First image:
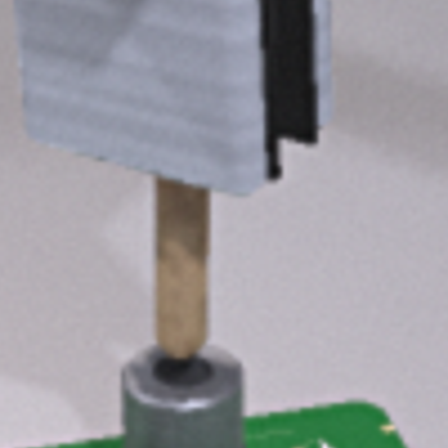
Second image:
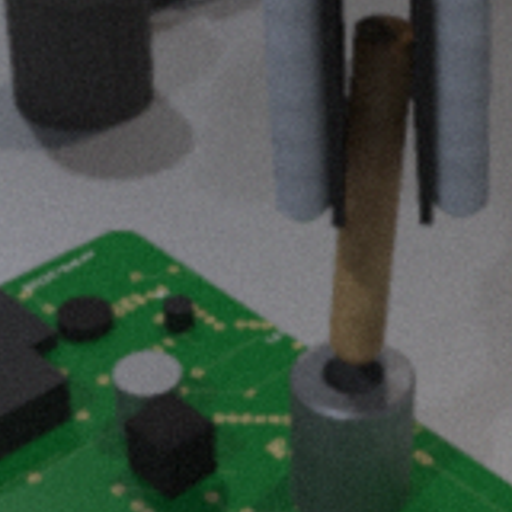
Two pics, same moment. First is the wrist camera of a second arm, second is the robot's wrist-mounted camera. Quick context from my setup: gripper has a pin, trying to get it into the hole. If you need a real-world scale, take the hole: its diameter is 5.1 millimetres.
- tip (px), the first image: (181, 354)
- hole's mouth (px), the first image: (182, 370)
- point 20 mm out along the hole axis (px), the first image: (178, 154)
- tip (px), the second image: (354, 357)
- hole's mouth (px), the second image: (353, 373)
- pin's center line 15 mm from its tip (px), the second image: (369, 202)
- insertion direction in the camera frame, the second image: [-0.02, 0.84, 0.54]
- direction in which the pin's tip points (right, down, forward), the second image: [-0.06, 0.84, 0.54]
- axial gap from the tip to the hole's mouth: 1.5 mm
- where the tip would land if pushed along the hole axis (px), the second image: (354, 372)
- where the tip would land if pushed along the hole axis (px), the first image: (181, 369)
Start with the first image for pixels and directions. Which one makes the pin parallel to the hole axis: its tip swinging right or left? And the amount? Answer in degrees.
1.2° right
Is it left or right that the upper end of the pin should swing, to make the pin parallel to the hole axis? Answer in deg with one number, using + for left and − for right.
1.2
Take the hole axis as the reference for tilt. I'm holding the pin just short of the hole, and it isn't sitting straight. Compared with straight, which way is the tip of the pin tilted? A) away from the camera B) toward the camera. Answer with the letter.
B
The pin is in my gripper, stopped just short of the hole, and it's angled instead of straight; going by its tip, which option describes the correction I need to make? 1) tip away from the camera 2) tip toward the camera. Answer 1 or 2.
1
